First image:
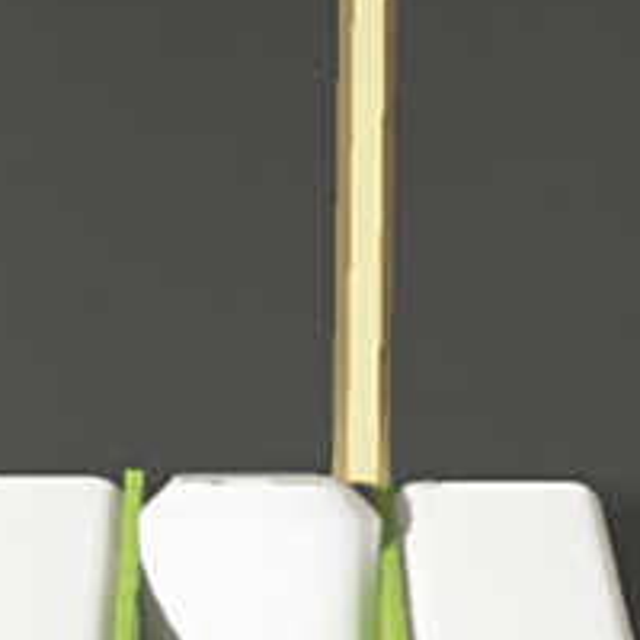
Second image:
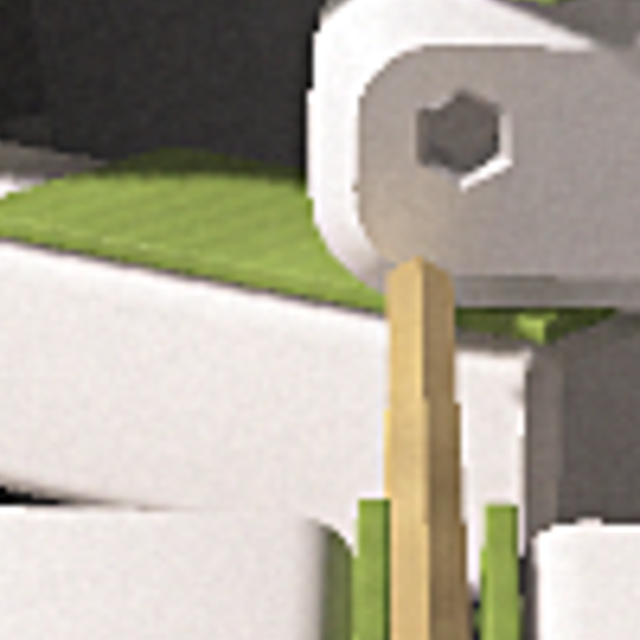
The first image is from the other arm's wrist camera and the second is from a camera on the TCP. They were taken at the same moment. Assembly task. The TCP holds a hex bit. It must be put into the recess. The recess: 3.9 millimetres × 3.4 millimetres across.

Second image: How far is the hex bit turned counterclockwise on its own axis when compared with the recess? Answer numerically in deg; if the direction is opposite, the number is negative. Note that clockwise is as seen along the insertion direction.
-1

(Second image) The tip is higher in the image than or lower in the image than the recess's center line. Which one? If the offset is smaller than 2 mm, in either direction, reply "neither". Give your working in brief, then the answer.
Tip at (419, 290), recess at (463, 137)
Gap along the axis ≈ 0.2 mm
Pushed straight in, it lands at (419, 290)
Its miss has a component of 152.0 px down in the image
Scale that way ≈ 21.32 px/mm
Offset = 152.0 / 21.32 = 7.1 mm
Answer: Lower

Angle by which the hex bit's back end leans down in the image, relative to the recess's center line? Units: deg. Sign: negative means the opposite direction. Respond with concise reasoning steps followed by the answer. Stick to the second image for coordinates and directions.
Tip at (419, 290)
30 mm back along its center line: (423, 492)
If it were straight, that would be at (423, 492)
The difference has a component of 0.0 px down in the image
At about 24.45 px/mm, that's 0.0 / 24.45 = 0.0 mm
Its back end leans asin(0.0 / 30) = 0° that way
Answer: 0

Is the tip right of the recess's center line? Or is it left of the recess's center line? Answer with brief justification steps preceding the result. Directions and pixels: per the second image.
Tip at (419, 290), recess at (463, 137)
Gap along the axis ≈ 0.2 mm
Pushed straight in, it lands at (419, 290)
Its miss has a component of 47.3 px left
Scale that way ≈ 21.93 px/mm
Offset = 47.3 / 21.93 = 2.2 mm
Answer: Left

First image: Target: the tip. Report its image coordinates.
(361, 483)

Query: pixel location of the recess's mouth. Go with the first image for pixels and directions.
(243, 483)

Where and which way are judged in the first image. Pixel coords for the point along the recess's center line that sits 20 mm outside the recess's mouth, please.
(246, 159)

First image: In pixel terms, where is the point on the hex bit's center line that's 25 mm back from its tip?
(366, 74)

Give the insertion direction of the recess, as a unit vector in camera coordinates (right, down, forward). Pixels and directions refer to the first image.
[-0.01, 1.00, 0.05]

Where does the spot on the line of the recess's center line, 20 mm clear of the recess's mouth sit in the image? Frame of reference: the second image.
(471, 247)

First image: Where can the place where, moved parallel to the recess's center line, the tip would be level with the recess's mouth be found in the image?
(361, 485)
